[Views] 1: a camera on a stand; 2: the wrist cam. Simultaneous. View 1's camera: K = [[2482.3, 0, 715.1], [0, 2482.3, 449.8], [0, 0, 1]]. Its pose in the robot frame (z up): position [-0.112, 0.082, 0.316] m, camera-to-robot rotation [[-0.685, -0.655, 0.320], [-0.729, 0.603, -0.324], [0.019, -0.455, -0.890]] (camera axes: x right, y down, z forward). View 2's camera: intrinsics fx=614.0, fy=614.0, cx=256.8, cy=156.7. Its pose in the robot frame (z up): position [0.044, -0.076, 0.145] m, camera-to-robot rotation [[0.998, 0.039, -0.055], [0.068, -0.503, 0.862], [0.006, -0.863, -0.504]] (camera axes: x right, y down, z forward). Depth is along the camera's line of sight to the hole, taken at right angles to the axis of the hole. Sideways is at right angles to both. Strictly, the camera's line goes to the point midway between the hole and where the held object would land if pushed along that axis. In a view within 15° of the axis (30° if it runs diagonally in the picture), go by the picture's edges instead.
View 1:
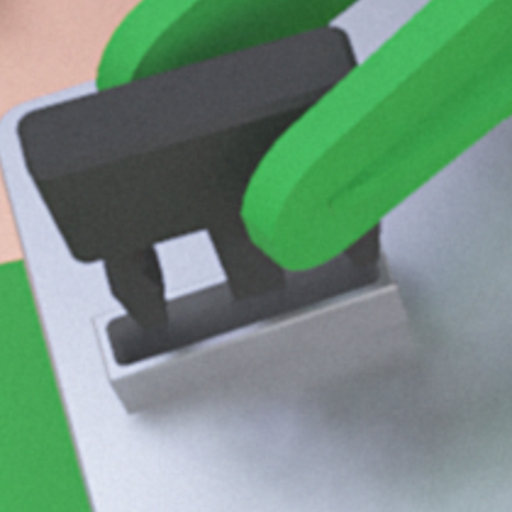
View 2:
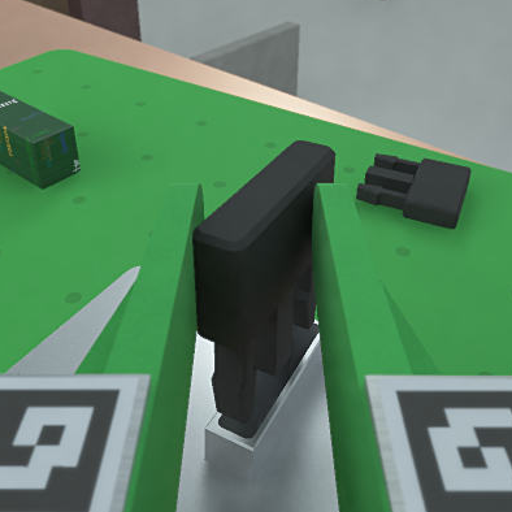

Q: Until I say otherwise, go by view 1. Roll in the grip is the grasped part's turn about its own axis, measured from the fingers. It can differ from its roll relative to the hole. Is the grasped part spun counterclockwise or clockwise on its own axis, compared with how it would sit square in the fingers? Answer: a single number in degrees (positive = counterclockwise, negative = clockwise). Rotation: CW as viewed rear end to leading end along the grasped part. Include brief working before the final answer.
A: Across its leading end, its midline runs from (136, 310) to (374, 239)
Square in the fingers, that would run from (164, 355) to (345, 196)
So it's rolled about 28° clockwise
Answer: -28

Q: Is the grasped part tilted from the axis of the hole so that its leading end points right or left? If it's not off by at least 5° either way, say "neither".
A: neither

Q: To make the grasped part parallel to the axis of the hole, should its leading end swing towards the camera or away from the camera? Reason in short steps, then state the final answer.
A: If it were straight, the grasped part would be seen about 32° from end-on
It's seen about 31° from end-on
Its rear end leans 32 - 31 = 1° towards the camera, so its leading end points away from the camera
Answer: towards
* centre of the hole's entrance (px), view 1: (243, 301)
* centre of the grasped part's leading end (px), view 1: (256, 274)
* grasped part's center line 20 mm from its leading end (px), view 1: (224, 193)
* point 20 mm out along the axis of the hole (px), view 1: (205, 220)
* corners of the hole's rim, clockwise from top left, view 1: (102, 321), (367, 232), (383, 280), (116, 370)
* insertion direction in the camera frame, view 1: [0.06, 0.43, 0.90]
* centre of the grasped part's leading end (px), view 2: (269, 361)
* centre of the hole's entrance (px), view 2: (274, 370)
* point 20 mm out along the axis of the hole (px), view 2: (279, 293)
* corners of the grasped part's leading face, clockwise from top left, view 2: (288, 311), (315, 320), (245, 425), (214, 410)
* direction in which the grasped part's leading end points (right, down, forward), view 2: [0.00, 0.89, 0.45]
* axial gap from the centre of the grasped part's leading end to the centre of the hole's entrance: 4.8 mm
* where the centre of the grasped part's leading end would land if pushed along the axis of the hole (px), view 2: (268, 379)
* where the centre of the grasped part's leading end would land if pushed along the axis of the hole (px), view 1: (264, 293)
